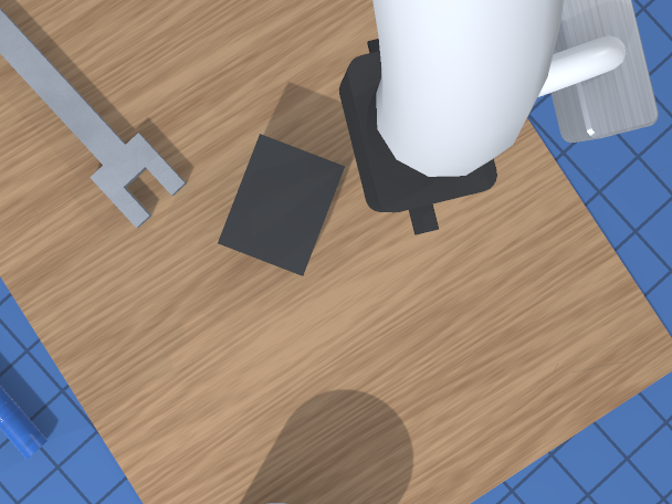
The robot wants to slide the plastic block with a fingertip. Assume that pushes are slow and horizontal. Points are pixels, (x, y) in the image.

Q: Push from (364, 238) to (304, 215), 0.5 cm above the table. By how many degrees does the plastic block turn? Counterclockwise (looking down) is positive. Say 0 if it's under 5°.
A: 0
